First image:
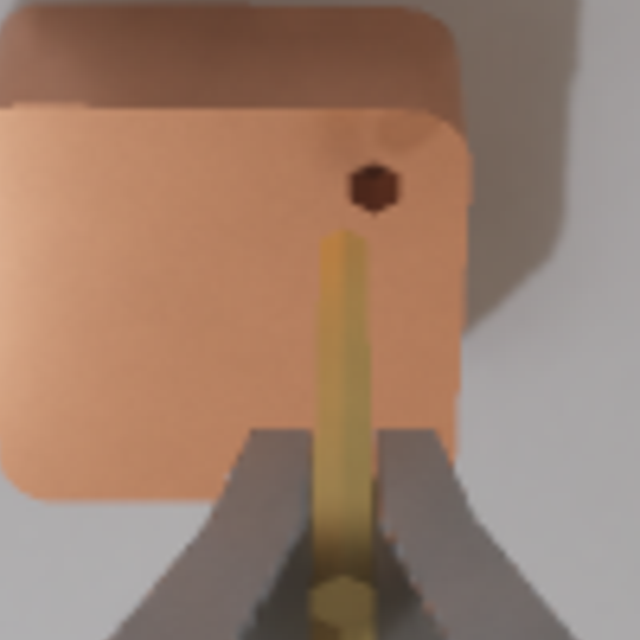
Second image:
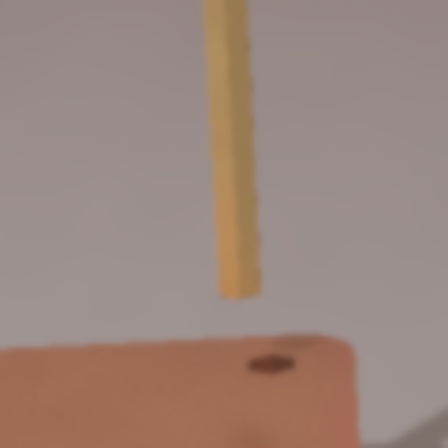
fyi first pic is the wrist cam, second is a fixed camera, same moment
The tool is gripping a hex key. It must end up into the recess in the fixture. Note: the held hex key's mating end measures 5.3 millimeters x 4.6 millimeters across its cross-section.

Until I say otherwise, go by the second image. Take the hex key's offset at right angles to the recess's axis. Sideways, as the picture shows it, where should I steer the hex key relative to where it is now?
Further right
